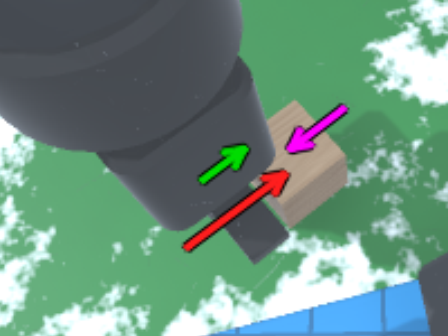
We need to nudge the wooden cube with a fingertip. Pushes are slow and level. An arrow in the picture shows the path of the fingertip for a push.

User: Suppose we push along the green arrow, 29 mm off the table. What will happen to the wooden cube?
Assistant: It slides, and turns clockwise by about 10° (seen from above).
